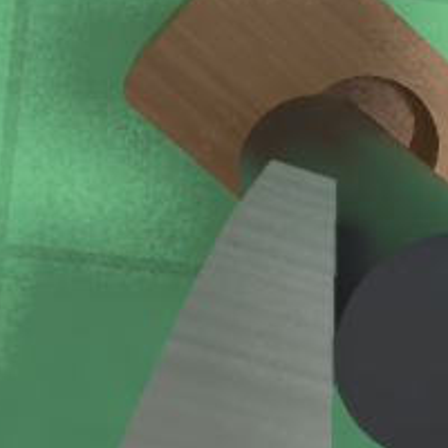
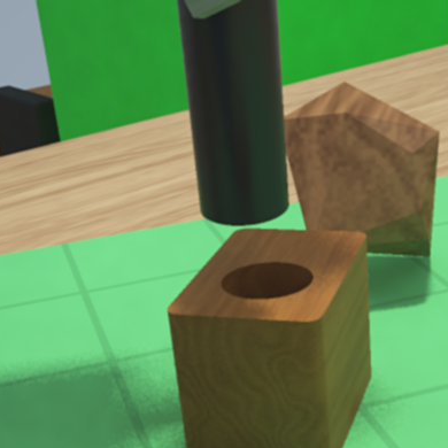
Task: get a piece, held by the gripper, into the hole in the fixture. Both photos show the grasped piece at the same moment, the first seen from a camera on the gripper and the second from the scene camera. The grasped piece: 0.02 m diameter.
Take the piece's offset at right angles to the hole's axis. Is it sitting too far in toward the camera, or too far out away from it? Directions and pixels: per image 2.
Too far out away from it

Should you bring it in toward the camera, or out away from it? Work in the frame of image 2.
In toward the camera

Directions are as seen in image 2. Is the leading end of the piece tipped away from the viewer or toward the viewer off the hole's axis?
Away
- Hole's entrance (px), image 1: (366, 148)
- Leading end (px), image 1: (315, 170)
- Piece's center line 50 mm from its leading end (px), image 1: (408, 290)
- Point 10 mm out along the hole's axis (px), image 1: (375, 161)
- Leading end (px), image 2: (244, 206)
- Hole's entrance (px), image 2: (267, 279)
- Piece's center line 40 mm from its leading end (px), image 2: (229, 25)
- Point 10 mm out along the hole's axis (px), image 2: (263, 238)
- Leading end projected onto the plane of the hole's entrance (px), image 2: (250, 268)
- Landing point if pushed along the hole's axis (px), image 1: (306, 149)

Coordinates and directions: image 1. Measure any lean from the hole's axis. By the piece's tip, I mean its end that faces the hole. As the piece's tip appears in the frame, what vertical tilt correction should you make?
Tip tilted down

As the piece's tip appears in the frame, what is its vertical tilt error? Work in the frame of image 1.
Tip tilted up

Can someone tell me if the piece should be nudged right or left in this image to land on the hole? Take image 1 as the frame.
It should be nudged right.
